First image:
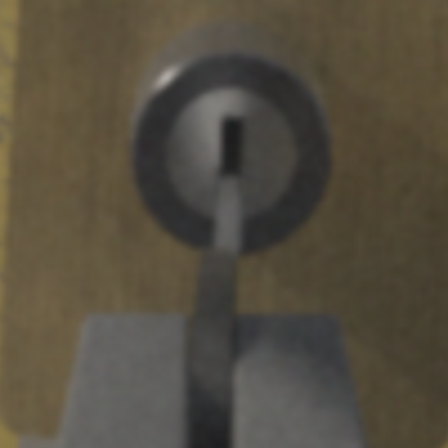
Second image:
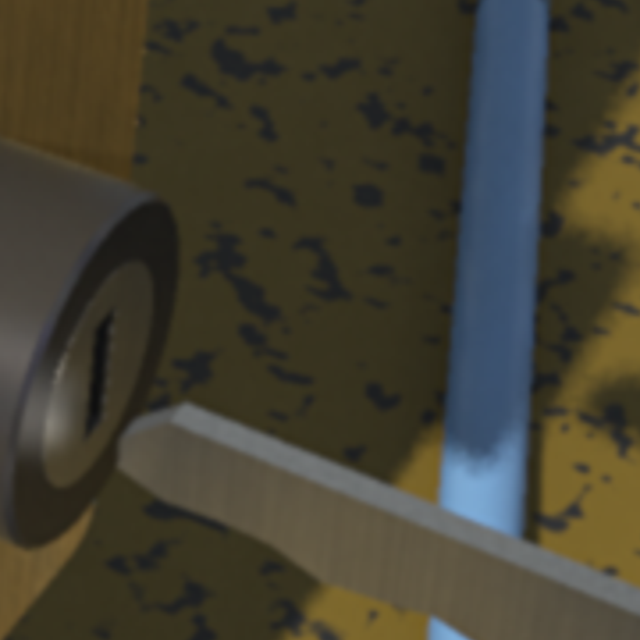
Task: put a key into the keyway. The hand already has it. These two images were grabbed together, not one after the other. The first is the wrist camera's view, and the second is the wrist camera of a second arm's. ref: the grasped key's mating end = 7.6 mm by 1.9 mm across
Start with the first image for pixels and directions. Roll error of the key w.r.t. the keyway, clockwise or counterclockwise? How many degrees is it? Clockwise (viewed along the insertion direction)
3° counterclockwise
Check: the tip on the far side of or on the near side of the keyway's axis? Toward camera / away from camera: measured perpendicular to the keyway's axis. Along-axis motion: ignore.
far side
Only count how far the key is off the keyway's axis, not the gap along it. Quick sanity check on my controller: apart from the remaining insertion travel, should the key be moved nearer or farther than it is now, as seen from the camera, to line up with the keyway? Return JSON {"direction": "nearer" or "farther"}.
{"direction": "nearer"}
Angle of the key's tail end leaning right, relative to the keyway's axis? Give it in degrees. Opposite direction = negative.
-2
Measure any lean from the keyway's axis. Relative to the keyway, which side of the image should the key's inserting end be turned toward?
Left
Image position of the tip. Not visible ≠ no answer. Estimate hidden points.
(230, 203)
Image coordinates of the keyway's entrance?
(231, 154)
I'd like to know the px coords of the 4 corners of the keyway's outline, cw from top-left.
(220, 114), (245, 115), (241, 195), (216, 194)
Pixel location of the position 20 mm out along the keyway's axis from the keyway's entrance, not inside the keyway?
(234, 235)
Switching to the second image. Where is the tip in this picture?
(127, 443)
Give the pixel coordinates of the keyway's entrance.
(98, 374)
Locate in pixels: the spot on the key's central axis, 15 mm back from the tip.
(361, 540)
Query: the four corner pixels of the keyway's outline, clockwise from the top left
(115, 304), (103, 419), (82, 443), (94, 328)
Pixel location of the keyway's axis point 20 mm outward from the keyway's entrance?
(423, 496)
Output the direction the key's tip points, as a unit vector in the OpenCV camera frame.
[-0.88, -0.36, 0.32]
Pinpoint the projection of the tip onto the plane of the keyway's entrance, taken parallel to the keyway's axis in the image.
(94, 430)
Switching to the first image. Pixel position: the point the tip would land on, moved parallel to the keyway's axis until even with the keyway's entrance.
(230, 195)
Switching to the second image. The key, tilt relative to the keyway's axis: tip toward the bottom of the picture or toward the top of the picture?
up
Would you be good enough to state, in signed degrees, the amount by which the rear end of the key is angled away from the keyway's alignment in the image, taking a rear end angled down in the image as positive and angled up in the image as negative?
+2°
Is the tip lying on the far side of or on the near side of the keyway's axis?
far side
